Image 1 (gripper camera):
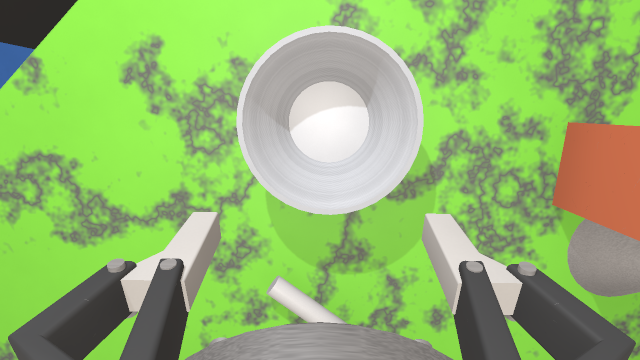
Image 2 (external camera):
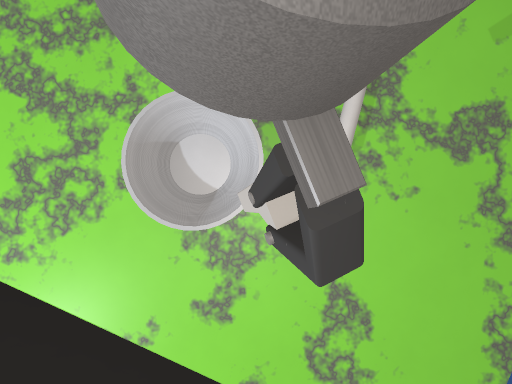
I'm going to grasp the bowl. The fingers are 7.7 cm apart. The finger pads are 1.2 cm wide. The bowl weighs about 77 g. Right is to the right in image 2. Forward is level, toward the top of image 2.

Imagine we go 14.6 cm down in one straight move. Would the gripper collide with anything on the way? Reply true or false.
true
